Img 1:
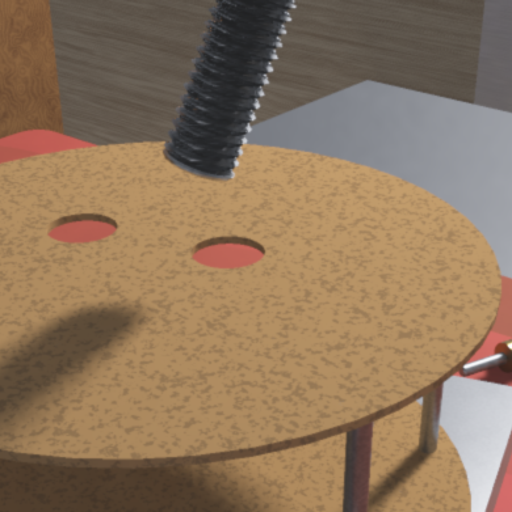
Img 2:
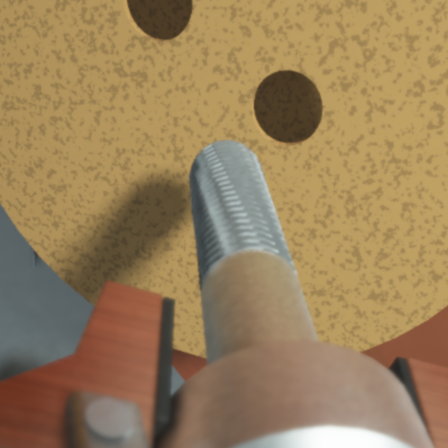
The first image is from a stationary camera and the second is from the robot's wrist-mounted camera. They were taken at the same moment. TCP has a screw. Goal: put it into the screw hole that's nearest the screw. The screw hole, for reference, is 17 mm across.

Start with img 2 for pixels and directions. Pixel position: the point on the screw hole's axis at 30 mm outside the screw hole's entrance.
(252, 150)
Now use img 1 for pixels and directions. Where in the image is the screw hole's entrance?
(227, 251)
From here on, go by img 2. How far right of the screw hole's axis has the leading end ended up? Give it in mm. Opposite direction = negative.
-7.5
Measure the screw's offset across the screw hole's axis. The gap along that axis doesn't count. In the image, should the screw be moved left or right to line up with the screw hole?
Right
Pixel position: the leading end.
(225, 175)
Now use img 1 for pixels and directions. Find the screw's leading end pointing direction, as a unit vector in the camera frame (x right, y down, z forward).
[-0.35, 0.83, 0.43]
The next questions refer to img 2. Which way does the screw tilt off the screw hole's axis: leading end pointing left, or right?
Left
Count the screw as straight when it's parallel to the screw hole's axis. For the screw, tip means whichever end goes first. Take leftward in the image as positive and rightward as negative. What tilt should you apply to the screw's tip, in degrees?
-21°
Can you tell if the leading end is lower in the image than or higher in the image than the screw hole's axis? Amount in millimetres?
Lower, 8.1 mm
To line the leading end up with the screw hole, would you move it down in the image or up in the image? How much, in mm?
Up, 8.1 mm
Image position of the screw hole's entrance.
(286, 109)
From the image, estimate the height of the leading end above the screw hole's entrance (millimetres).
24.2 mm
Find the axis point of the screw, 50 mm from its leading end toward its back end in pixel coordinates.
(248, 285)
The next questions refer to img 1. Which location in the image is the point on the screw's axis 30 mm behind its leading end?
(246, 24)
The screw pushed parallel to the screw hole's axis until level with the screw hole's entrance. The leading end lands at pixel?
(201, 270)
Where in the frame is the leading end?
(197, 166)
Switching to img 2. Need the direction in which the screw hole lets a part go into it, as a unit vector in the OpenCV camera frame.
[0.31, -0.58, 0.75]
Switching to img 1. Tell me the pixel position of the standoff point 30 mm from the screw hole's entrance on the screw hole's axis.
(224, 123)
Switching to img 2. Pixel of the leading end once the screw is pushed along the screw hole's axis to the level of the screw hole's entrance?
(254, 140)
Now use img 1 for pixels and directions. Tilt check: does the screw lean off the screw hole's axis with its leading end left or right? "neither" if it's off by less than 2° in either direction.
Left
